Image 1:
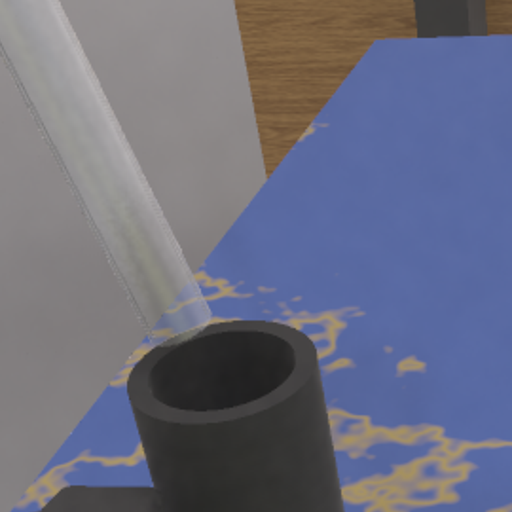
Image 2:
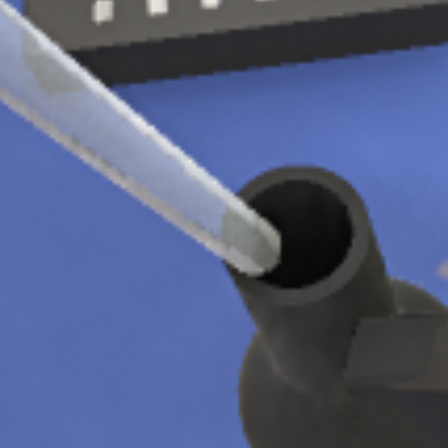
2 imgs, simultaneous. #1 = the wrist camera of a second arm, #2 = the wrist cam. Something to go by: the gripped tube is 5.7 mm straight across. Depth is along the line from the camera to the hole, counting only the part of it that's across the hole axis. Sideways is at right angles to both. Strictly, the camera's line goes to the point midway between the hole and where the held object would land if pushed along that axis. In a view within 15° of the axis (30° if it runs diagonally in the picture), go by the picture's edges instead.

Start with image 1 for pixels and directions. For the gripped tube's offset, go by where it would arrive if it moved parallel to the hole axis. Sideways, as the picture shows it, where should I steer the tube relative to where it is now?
Further right

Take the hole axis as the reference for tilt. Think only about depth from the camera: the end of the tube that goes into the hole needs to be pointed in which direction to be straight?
Away from the camera

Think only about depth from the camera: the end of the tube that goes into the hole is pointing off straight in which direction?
Toward the camera

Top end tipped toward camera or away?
away

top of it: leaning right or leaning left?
left

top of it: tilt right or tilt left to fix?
right

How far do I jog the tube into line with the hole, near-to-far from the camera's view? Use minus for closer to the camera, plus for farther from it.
-3.7 mm
